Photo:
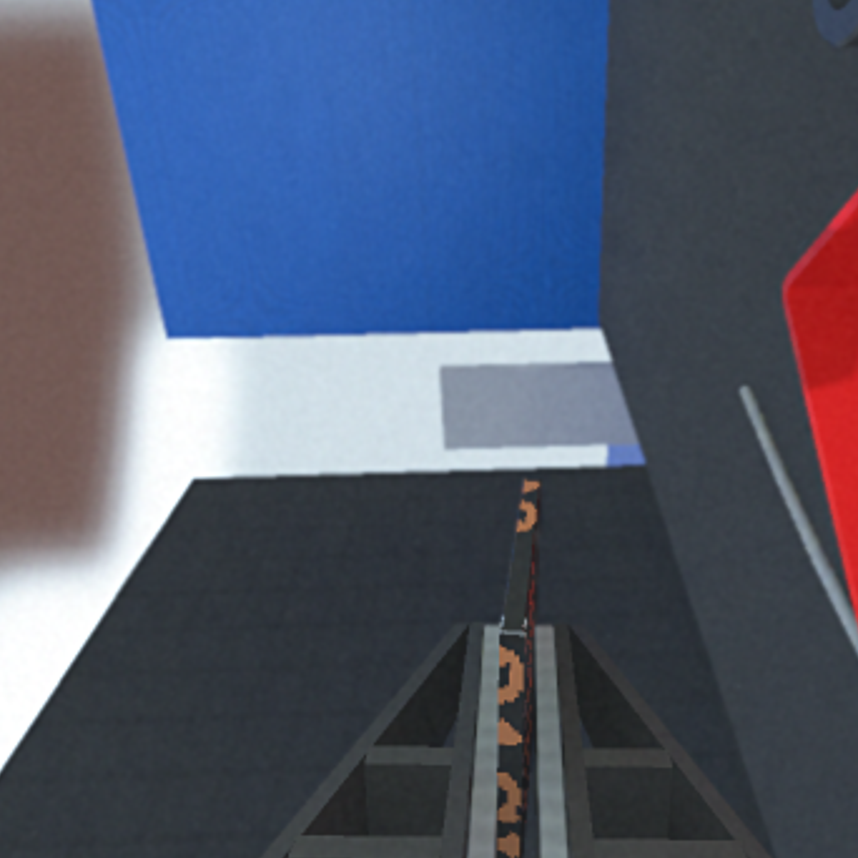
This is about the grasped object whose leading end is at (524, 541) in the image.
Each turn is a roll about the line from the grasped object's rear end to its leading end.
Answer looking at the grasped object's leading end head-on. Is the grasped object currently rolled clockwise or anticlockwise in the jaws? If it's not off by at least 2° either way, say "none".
Clockwise
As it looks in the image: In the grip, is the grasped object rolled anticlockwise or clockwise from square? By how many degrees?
5° clockwise
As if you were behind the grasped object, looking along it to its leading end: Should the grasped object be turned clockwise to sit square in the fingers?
Yes
